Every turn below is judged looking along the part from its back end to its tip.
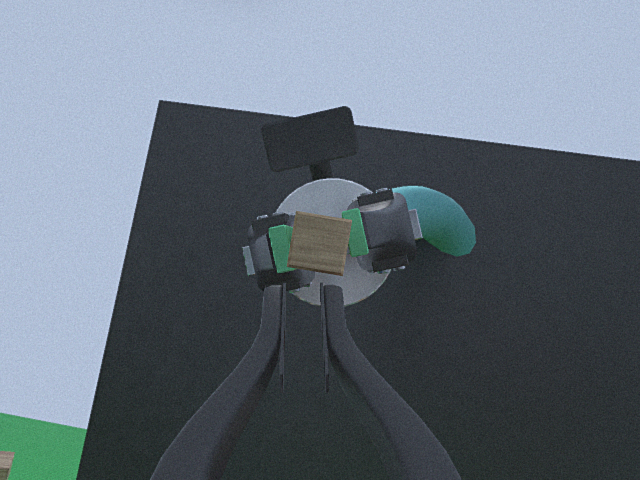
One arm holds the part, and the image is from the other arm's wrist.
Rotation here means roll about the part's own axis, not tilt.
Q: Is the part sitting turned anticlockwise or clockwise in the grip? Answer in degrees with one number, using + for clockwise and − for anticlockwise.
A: -22

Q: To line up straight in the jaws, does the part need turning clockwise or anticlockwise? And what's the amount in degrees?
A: 22 degrees clockwise
